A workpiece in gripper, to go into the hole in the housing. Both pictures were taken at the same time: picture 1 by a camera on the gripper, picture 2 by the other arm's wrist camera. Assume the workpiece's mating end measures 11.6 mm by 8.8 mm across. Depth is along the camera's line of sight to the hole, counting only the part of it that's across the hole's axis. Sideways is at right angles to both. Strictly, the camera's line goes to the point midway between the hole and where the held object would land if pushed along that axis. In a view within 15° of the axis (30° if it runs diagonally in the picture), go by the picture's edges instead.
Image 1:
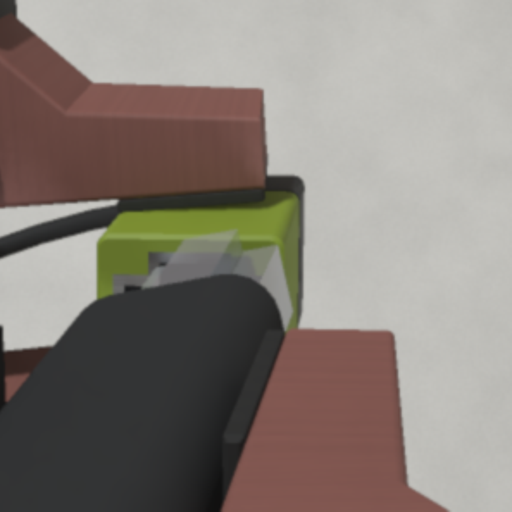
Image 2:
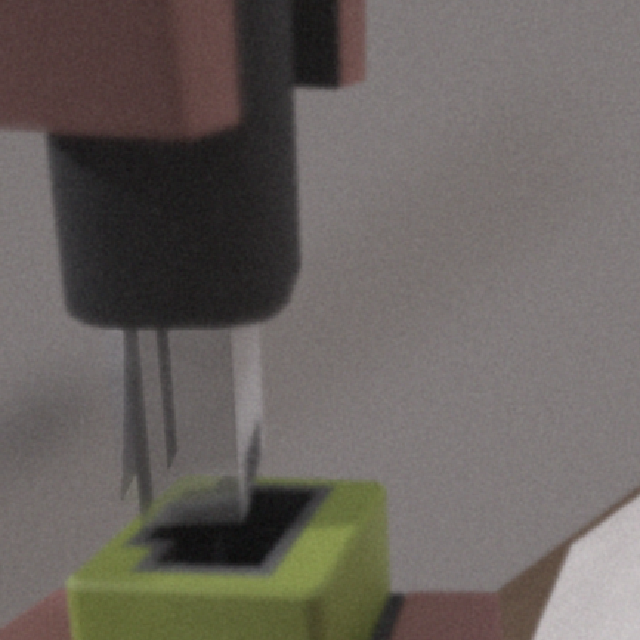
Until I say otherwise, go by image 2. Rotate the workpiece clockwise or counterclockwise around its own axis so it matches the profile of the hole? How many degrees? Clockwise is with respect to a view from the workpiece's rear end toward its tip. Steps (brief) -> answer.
Across its tip, its midline runs from [145, 488] to [269, 484]
Matched to the hole, that would run from [150, 482] to [266, 490]
So it's rolled about 13° counterclockwise
Answer: Clockwise, 13 deg

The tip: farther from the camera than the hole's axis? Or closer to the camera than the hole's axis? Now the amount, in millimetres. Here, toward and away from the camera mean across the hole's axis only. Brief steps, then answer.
Image 2: tip at [208, 486], hole at [242, 525]
Image 1: tip at [224, 288], hole at [189, 322]
Let g be the gap along the axis, d the offset away from image 2's camera, and s the offset to the right in image 2
s ≈ -2.1 mm
In image 2 it looks 3.1 mm out along the axis: 0.91 g + 0.42 d + 0.01 s = 3.1
In image 1 it looks -4.0 mm out along the axis: 0.39 g - 0.69 d + 0.61 s = -4.0
Solving: g = 1.3 mm, d = 4.7 mm
Answer: Farther, 4.7 mm

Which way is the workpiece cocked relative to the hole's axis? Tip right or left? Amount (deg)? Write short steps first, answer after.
Tip at [208, 486]
20 mm back along its center line: [188, 222]
If it were straight, that would be at [183, 218]
The difference has a component of 5.3 px right
At about 15.61 px/mm, that's 5.3 / 15.61 = 0.3 mm
Its rear end leans asin(0.3 / 20) = 1° that way, so its tip points left
Answer: Left, 1 deg

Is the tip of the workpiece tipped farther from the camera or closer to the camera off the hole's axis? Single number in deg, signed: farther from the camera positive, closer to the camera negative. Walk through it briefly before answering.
If it were straight, the workpiece would be seen about 67° from end-on
It's seen about 63° from end-on
Its rear end leans 67 - 63 = 4° closer to the camera, so its tip points farther from the camera
Answer: +4
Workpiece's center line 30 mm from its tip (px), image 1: [132, 459]
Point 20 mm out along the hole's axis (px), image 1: [142, 419]
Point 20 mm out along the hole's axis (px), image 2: [218, 246]
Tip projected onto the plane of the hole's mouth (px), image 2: [209, 502]
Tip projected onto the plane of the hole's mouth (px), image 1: [227, 284]

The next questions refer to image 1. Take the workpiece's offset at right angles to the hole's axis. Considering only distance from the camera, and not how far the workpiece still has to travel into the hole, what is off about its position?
It is too close to the camera

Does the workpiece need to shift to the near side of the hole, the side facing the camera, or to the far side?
far
